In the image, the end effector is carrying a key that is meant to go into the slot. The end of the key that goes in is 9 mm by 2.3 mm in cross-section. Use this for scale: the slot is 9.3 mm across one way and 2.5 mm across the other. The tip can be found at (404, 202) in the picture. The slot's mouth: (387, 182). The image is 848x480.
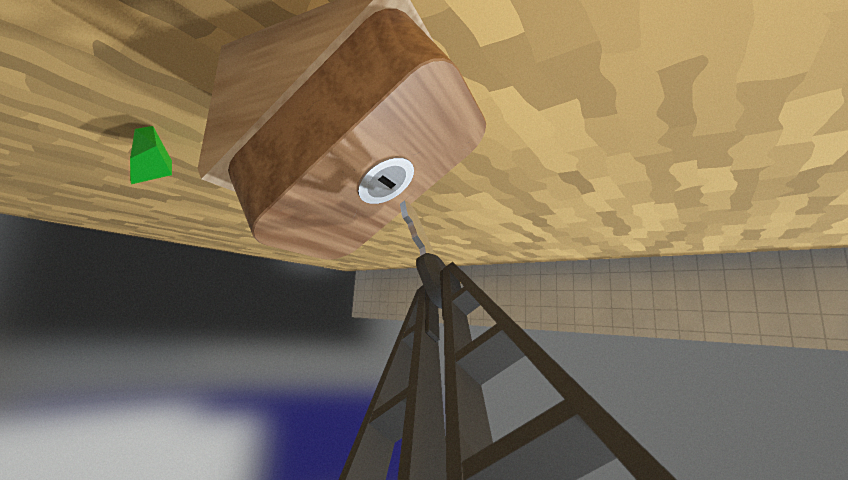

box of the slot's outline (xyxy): [377, 174, 396, 189]
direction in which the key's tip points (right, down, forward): [-0.38, -0.87, 0.31]
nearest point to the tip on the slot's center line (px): (396, 195)
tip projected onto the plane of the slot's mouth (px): (395, 189)
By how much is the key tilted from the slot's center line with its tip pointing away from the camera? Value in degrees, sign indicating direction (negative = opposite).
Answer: -6
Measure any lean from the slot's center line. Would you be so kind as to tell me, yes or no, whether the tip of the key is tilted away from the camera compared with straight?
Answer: No
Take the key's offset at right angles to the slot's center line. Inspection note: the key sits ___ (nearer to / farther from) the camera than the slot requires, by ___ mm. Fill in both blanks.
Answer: Farther from, 6.7 mm
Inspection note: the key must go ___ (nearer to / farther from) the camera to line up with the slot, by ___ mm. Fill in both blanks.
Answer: Nearer to, 6.7 mm
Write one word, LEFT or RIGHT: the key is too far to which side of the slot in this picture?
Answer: RIGHT
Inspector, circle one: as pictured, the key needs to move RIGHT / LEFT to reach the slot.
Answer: Left
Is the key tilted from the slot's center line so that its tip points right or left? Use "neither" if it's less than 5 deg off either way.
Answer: right
